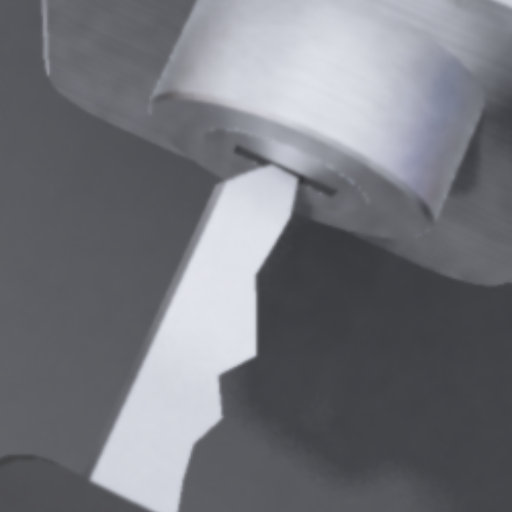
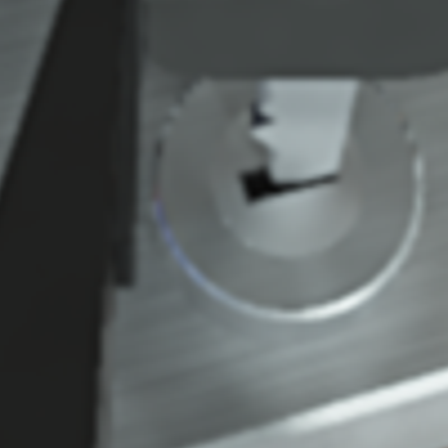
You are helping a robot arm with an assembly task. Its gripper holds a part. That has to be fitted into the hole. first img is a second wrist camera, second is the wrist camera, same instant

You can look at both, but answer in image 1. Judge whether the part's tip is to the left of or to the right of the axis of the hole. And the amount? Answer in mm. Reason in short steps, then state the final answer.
Tip at (279, 172), hole at (284, 171)
Gap along the axis ≈ 0.2 mm
Pushed straight in, it lands at (280, 171)
Its miss has a component of 4.1 px left
Scale that way ≈ 12.88 px/mm
Offset = 4.1 / 12.88 = 0.3 mm
So: 0.3 mm left
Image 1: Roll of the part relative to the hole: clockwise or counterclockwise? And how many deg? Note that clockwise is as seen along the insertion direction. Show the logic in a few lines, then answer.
Across its tip, its midline runs from (266, 166) to (291, 179)
Matched to the hole, that would run from (265, 166) to (293, 179)
So it's rolled about 15° clockwise
So: 15 deg clockwise
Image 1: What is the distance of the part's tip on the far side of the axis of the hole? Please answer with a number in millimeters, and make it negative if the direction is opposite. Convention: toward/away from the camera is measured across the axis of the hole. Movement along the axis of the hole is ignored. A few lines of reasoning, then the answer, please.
Image 1: tip at (279, 172), hole at (284, 171)
Image 2: tip at (289, 168), hole at (288, 176)
Let g be the gap along the axis, d the offset away from image 1's camera, and s the offset to the right in image 1
s ≈ -0.3 mm
In image 1 it looks 0.3 mm out along the axis: 0.97 g + 0.26 d = 0.3
In image 2 it looks 0.7 mm out along the axis: 0.29 g + 0.84 d - 0.47 s = 0.7
Solving: g = 0.1 mm, d = 0.6 mm
So: 0.6
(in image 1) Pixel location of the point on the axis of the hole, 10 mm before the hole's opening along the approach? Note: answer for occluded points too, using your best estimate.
(233, 285)
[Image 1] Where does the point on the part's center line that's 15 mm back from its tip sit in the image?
(201, 345)
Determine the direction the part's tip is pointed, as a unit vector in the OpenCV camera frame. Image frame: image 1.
[0.44, -0.88, 0.21]
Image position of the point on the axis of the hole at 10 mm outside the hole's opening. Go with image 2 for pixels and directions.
(293, 141)
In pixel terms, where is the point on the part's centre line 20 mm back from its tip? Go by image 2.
(301, 93)
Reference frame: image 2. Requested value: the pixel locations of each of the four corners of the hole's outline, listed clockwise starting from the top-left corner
(237, 173), (328, 148), (338, 180), (246, 205)
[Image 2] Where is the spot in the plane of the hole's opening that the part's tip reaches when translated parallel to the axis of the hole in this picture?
(289, 169)
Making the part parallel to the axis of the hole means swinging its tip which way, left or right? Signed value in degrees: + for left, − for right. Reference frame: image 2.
0
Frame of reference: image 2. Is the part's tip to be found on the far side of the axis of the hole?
Yes
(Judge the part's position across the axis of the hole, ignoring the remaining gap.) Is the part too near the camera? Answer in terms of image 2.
No
